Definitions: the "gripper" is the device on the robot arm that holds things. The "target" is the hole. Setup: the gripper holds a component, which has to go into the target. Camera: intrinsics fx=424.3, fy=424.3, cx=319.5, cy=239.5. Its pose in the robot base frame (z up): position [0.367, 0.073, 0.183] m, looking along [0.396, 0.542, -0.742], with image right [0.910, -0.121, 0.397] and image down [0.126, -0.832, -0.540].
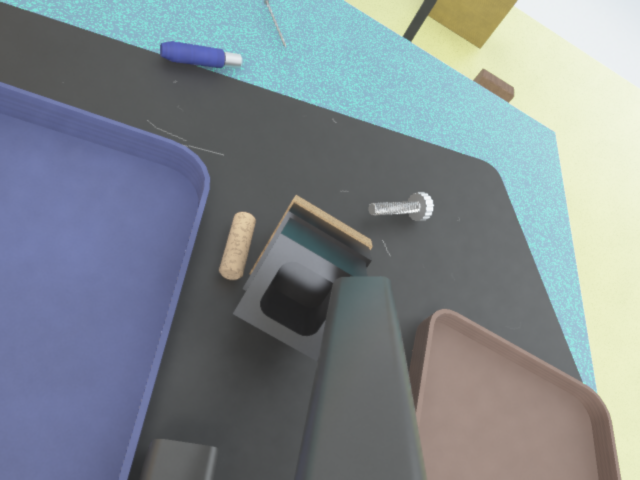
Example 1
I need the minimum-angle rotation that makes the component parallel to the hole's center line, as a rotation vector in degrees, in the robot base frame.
[0, 1, 2]

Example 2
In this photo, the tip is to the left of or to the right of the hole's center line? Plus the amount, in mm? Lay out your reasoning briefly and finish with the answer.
Tip at (363, 304), hole at (299, 299)
Gap along the axis ≈ 2.0 mm
Pushed straight in, it lands at (362, 302)
Its miss has a component of 63.5 px to the right
Scale that way ≈ 2.59 px/mm
Offset = 63.5 / 2.59 = 24.5 mm
=> Right, 24.5 mm

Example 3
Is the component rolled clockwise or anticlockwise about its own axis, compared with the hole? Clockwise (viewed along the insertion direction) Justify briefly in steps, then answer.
Across its tip, its midline runs from (333, 305) to (393, 304)
Matched to the hole, that would run from (337, 289) to (388, 320)
So it's rolled about 34° anticlockwise
=> Anticlockwise

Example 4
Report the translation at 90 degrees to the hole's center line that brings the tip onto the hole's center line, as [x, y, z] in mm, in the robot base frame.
[-21.9, 4.4, -10.2]

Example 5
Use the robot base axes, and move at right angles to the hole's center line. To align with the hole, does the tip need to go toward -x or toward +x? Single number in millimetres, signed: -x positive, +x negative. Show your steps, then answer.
Move to the right ≈ -24.5 mm, along [0.90, -0.21, 0.38]
Move away from the viewer ≈ 1.3 mm, along [0.16, -0.64, -0.75]
x: -24.5 × 0.9 + 1.3 × 0.16 = -21.8 mm
=> +21.8

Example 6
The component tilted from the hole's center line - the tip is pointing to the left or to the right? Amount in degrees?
Right, 2°

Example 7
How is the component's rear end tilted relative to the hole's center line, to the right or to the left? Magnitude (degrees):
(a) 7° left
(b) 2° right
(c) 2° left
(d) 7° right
c
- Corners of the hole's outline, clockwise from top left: (286, 255), (345, 290), (311, 341), (254, 309)
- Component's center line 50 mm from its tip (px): (362, 380)
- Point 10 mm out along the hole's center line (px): (296, 310)
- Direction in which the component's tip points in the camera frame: [0.10, -0.26, 0.96]
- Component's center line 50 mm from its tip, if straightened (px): (370, 382)
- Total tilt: 2°
